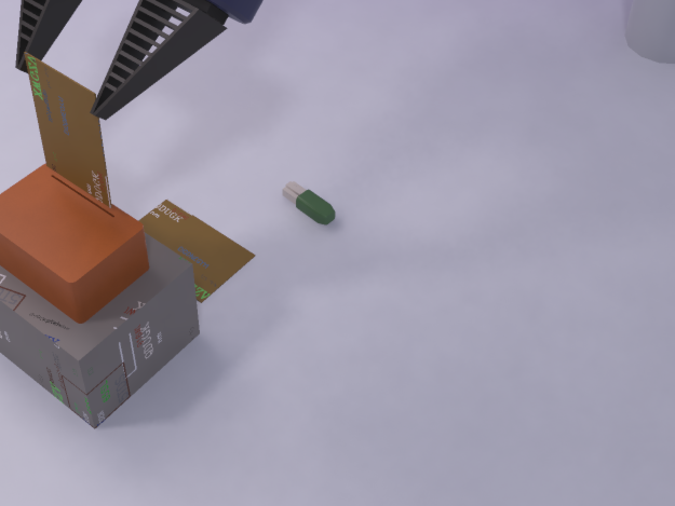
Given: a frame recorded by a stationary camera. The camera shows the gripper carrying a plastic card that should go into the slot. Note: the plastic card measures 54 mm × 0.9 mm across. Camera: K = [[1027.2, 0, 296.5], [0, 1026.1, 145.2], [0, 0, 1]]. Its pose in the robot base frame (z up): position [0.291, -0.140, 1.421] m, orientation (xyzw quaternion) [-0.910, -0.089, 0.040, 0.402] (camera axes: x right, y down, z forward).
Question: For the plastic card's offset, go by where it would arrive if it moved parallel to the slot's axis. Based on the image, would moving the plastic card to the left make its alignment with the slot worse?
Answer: Yes
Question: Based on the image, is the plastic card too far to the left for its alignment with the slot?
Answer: Yes
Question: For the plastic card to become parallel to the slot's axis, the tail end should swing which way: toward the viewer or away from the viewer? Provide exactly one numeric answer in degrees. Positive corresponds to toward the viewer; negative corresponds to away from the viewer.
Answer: -1
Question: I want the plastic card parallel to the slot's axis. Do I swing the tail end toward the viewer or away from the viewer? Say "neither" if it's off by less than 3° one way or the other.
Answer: neither
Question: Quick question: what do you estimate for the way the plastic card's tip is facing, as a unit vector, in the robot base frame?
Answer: [-0.03, 0.01, -1.00]
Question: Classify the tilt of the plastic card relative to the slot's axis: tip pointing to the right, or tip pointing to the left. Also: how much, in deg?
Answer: 1° left
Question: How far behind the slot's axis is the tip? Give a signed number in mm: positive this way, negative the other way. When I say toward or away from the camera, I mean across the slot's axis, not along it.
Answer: -1.6
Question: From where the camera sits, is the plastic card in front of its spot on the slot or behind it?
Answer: in front
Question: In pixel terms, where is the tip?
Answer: (78, 186)
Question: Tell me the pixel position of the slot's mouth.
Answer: (82, 195)
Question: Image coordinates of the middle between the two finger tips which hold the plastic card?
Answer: (59, 93)
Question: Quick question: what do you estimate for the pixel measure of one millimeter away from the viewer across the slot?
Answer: 1.2
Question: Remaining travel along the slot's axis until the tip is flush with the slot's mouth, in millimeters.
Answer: 9.1 mm
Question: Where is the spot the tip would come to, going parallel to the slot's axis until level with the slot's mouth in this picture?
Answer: (80, 197)
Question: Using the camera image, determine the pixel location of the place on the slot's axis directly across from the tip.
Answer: (80, 184)
